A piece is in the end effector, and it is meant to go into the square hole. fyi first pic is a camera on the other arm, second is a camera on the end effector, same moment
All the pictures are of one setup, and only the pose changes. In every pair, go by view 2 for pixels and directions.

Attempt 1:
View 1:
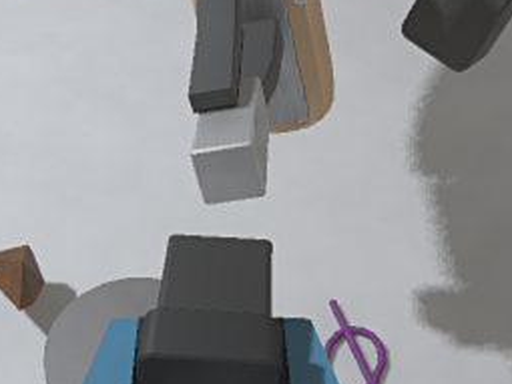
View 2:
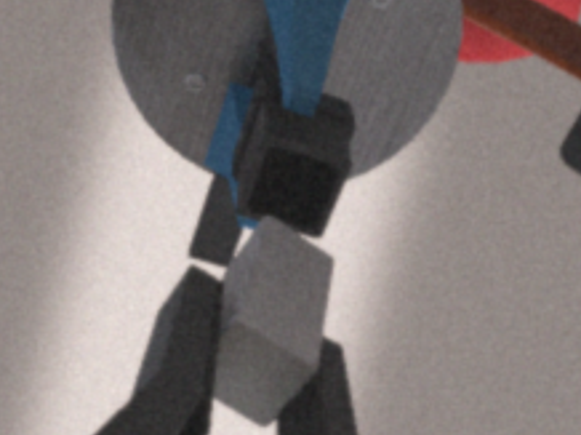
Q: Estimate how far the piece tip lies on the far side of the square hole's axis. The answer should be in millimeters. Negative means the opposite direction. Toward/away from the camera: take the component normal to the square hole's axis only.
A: -1

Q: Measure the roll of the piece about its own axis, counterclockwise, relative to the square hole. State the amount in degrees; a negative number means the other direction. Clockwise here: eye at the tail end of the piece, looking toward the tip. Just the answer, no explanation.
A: -14

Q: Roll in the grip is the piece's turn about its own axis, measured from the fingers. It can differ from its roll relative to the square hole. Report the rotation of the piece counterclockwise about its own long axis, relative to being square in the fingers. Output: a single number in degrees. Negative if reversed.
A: 0

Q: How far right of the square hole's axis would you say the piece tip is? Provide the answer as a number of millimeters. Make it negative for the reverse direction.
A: -2

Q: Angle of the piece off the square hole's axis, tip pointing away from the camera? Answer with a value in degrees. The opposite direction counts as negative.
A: +3
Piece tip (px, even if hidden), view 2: [279, 266]

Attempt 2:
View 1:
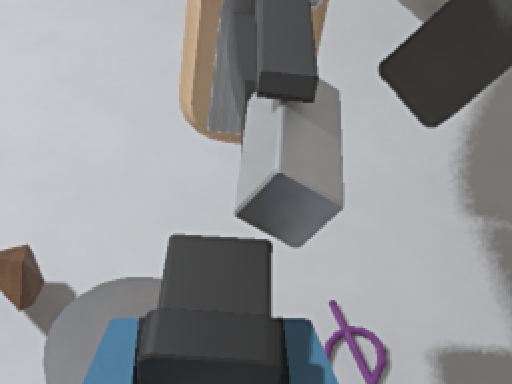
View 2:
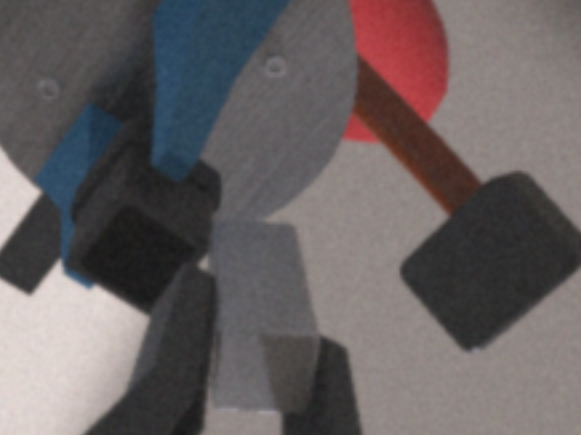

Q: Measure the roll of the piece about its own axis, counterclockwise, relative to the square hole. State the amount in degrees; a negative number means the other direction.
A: +32

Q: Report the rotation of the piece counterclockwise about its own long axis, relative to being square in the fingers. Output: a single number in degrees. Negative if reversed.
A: +27

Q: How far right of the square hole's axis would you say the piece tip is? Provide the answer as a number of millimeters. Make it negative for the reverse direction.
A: +18

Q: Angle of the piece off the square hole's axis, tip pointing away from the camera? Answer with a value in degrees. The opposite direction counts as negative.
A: +1
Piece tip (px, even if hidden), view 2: [250, 258]

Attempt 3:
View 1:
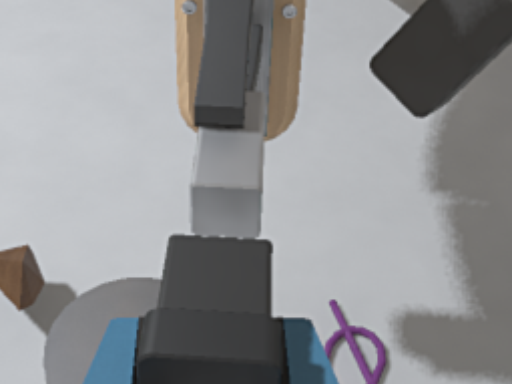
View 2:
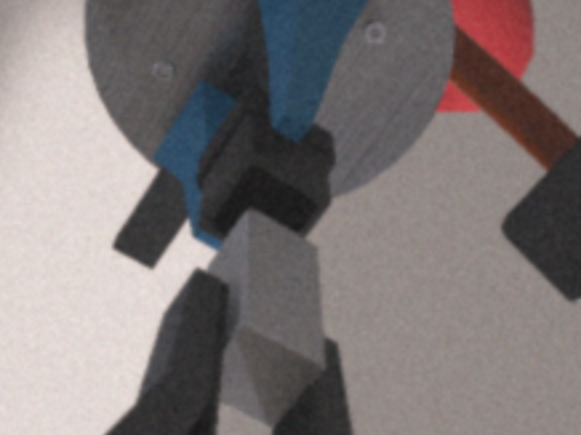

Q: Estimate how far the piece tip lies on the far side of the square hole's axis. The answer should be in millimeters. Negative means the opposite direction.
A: 0

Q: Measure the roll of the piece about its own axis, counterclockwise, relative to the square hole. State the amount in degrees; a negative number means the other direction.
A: 0

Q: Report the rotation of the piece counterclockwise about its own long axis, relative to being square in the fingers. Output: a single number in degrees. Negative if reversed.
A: 0

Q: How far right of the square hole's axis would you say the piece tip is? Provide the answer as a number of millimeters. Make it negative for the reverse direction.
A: 0

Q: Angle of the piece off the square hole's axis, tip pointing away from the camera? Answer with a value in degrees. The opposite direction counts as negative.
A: 0
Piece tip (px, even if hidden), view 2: [262, 257]

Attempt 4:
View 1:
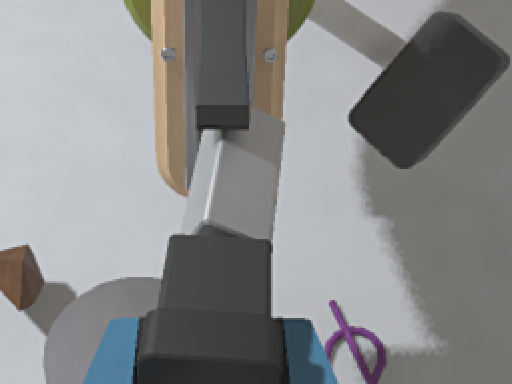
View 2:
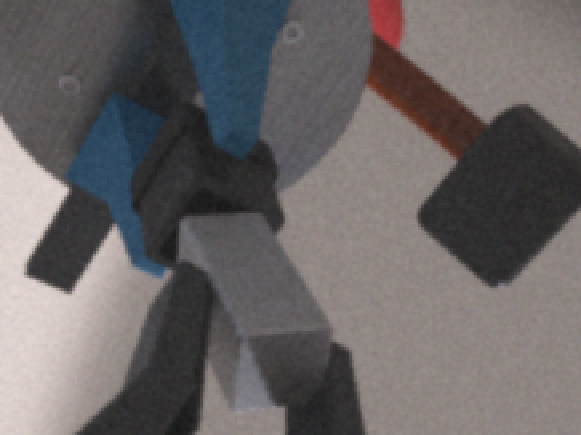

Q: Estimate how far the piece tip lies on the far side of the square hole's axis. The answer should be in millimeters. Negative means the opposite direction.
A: 0

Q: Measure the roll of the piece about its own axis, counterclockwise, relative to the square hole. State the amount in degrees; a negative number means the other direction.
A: +26

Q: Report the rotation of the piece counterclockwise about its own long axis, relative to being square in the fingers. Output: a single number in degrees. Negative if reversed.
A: +28

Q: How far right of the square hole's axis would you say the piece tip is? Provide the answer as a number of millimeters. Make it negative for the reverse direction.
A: 0

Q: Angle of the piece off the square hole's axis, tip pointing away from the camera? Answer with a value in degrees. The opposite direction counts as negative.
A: -2
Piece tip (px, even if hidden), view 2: [218, 251]

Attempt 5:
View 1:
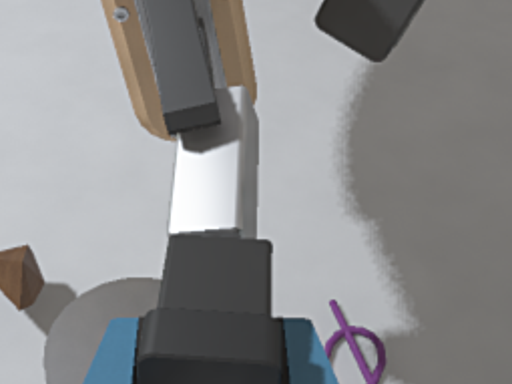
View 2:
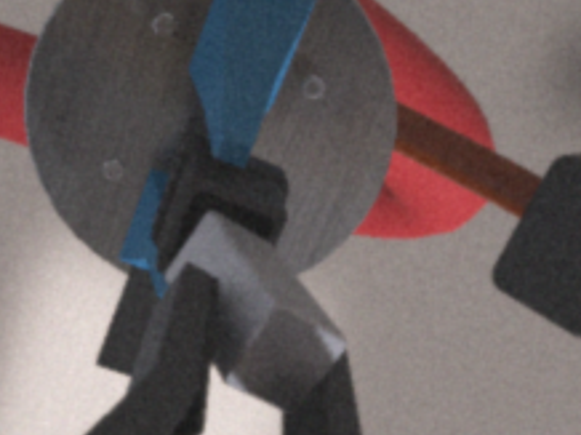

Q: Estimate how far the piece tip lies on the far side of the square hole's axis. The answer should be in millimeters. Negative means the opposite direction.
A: +2

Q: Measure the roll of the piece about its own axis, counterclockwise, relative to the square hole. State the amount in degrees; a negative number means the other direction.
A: -14

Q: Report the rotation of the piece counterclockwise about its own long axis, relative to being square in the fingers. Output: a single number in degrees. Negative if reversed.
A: -4

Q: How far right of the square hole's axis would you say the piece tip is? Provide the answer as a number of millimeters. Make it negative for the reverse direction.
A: -1

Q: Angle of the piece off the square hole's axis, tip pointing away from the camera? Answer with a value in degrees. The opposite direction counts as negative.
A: -8
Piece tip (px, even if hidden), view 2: [218, 261]
